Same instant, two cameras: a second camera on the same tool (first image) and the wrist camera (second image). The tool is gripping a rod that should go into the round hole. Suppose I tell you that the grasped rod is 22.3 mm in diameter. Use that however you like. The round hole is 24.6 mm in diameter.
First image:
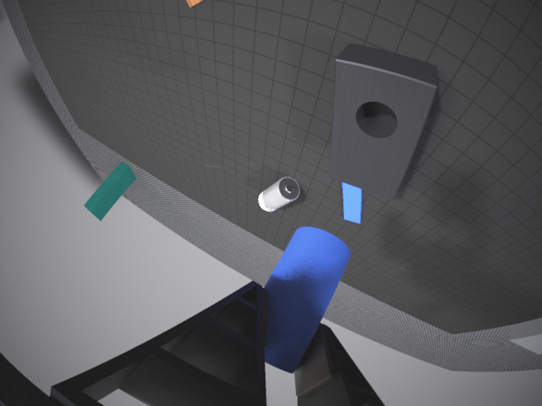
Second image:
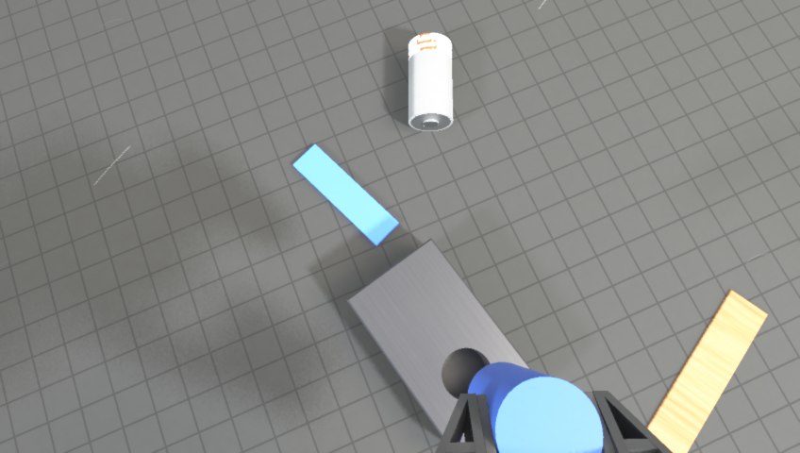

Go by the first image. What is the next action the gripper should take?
It's lined up and straight, so push it straight in.
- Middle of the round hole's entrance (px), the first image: (376, 120)
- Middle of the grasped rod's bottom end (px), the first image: (322, 245)
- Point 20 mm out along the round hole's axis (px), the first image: (368, 141)
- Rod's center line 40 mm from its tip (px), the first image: (269, 344)
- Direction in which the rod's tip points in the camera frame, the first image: [0.48, -0.75, 0.46]
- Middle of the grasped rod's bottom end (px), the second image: (503, 400)
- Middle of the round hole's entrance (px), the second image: (467, 374)
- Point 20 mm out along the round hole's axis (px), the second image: (473, 378)
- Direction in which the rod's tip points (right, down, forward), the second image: [0.01, 0.22, 0.98]
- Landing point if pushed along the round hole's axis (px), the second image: (468, 374)
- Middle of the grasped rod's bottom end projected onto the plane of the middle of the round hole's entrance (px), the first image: (375, 119)
